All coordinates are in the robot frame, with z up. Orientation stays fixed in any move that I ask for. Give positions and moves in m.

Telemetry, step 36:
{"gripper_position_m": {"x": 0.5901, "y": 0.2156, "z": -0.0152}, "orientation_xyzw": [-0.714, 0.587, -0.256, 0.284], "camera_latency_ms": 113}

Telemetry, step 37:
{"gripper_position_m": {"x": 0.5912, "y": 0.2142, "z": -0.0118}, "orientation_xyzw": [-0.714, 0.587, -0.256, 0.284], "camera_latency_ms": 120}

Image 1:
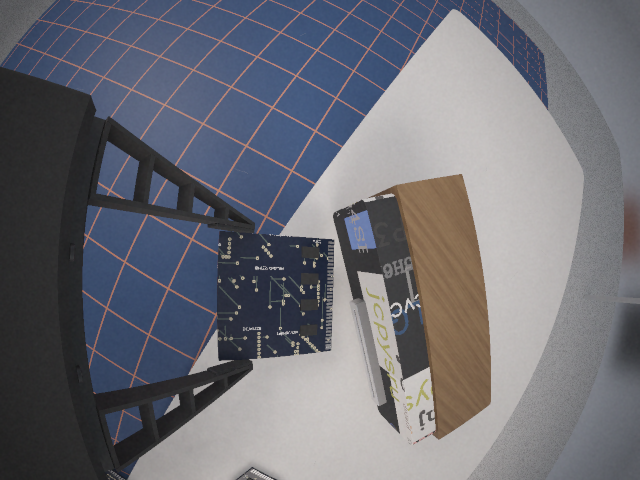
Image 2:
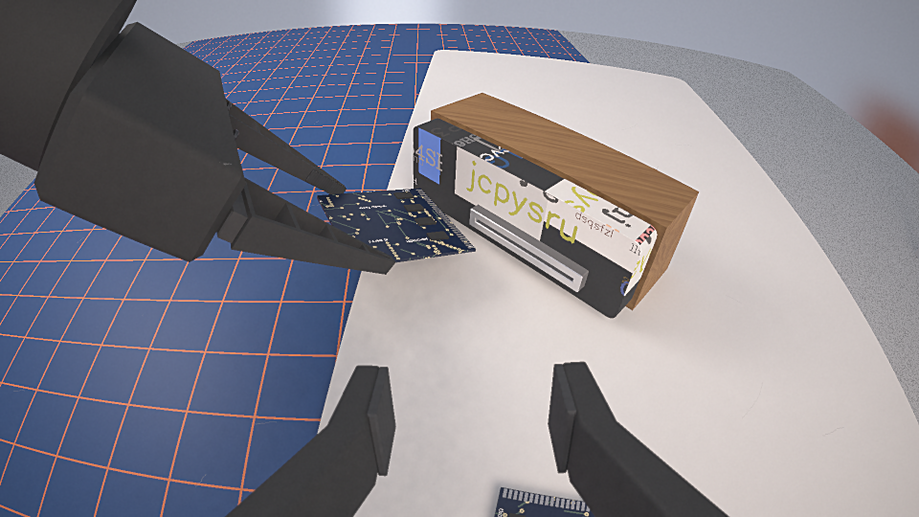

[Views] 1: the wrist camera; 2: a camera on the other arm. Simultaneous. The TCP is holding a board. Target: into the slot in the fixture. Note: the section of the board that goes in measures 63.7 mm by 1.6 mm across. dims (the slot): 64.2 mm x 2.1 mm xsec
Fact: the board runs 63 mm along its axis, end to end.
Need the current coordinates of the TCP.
{"x": 0.5912, "y": 0.2142, "z": -0.0118}

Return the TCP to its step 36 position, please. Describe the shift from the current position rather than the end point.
{"x": -0.0011, "y": 0.0014, "z": -0.0034}
